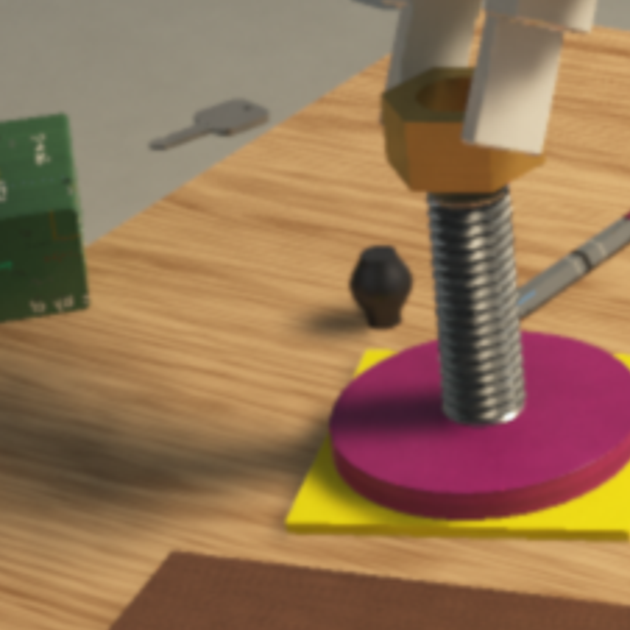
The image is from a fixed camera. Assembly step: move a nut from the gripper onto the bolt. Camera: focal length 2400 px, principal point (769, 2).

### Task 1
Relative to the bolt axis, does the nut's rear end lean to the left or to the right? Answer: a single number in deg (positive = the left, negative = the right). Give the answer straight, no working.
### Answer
0
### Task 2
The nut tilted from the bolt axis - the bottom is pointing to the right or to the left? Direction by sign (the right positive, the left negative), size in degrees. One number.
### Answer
0
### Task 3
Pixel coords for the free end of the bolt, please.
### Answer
(467, 184)
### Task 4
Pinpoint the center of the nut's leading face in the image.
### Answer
(465, 162)
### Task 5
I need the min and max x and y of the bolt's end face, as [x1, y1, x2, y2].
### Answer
[427, 167, 507, 201]
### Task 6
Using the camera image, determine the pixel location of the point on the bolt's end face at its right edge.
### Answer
(507, 180)
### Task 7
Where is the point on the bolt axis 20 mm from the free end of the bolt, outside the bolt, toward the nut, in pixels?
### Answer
(462, 117)
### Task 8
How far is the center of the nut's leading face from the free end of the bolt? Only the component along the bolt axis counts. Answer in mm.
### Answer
6.6 mm
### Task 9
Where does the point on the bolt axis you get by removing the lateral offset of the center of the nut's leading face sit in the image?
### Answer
(465, 162)
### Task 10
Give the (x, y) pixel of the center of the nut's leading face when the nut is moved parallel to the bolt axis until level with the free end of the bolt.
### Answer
(467, 184)
